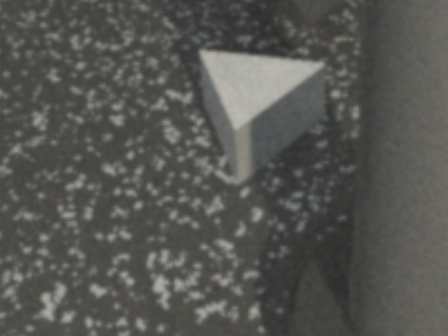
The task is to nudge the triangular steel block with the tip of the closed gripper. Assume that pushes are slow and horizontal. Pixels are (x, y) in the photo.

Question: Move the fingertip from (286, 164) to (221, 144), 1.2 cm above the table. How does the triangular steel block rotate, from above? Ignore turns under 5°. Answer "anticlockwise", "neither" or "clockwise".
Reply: clockwise
